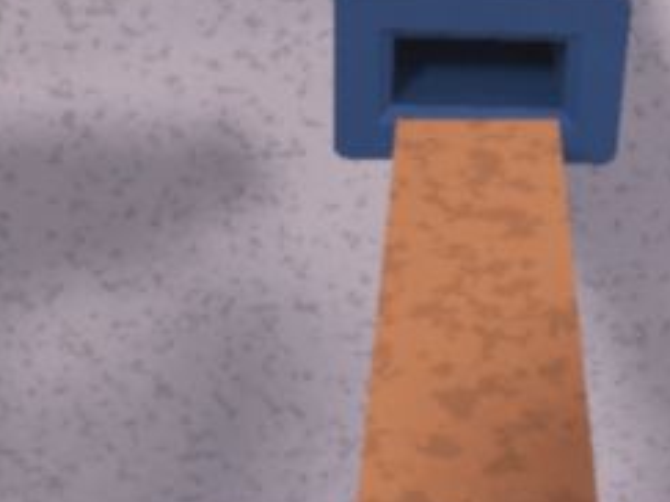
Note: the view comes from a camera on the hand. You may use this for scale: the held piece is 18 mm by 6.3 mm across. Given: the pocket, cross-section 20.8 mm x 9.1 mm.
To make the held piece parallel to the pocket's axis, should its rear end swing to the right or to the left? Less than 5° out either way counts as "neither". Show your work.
Tip at [477, 144]
50 mm back along its center line: [477, 448]
If it were straight, that would be at [499, 446]
The difference has a component of 21.6 px to the left
At about 12.31 px/mm, that's 21.6 / 12.31 = 1.8 mm
Its rear end leans asin(1.8 / 50) = 2° that way, so its tip points to the right
So: neither

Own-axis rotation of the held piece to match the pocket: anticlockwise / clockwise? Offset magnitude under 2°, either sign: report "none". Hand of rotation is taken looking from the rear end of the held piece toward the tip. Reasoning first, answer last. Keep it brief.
Across its tip, its midline runs from [397, 144] to [557, 144]
Matched to the pocket, that would run from [397, 141] to [557, 148]
So it's rolled about 3° anticlockwise
So: Clockwise

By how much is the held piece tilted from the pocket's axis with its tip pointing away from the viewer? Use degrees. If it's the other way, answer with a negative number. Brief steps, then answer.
If it were straight, the held piece would be seen about 29° from end-on
It's seen about 29° from end-on
Its rear end leans 29 - 29 = 0°
So: 0

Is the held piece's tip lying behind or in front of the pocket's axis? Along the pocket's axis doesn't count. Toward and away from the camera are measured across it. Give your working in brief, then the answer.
Tip at [477, 144], pocket at [479, 79]
Gap along the axis ≈ 11.3 mm
Pushed straight in, it lands at [474, 98]
Its miss has a component of 18.4 px away from the viewer
Scale that way ≈ 7.48 px/mm
Offset = 18.4 / 7.48 = 2.5 mm
So: Behind

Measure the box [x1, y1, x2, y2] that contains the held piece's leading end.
[396, 120, 558, 169]

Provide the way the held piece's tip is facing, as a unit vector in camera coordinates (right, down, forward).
[0.00, -0.46, 0.89]
